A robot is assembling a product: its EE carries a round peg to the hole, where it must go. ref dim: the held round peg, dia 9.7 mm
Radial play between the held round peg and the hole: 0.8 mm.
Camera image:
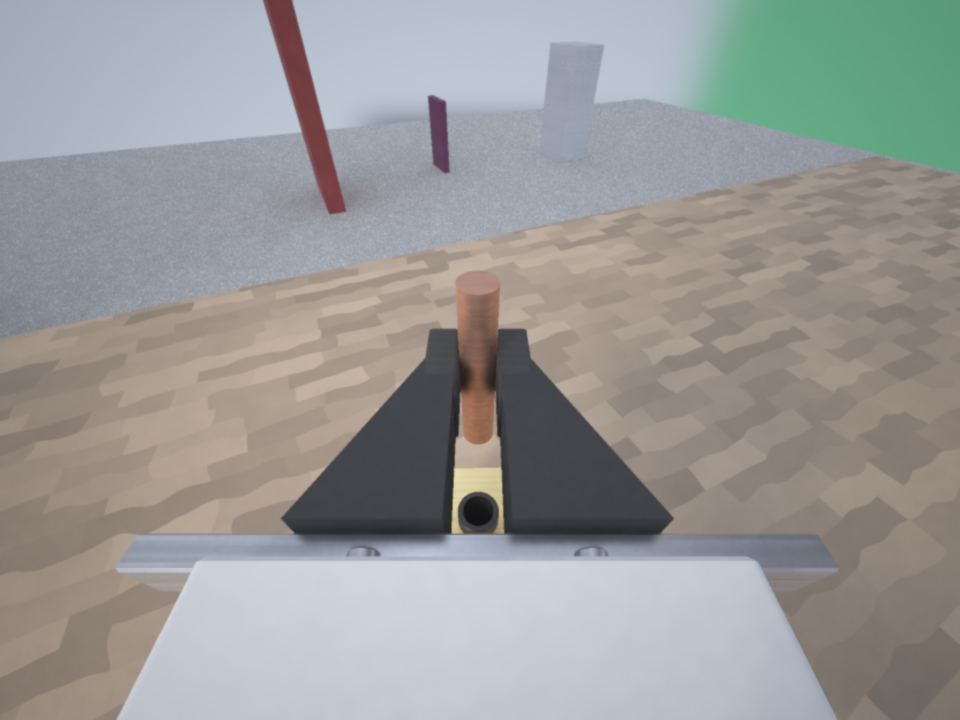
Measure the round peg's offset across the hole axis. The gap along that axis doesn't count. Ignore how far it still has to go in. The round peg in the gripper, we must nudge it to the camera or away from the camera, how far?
To the camera, 10.7 mm.
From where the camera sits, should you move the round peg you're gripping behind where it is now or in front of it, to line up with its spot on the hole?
In front
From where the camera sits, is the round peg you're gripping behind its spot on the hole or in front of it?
Behind
